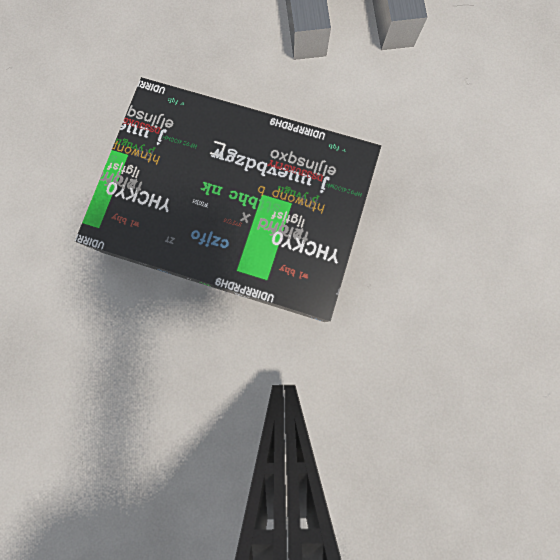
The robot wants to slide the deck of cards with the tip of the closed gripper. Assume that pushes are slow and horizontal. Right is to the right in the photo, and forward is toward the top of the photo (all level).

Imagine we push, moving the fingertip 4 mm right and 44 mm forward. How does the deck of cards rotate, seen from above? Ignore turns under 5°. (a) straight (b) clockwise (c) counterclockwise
c

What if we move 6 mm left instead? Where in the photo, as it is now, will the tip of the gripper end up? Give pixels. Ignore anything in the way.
[266, 404]
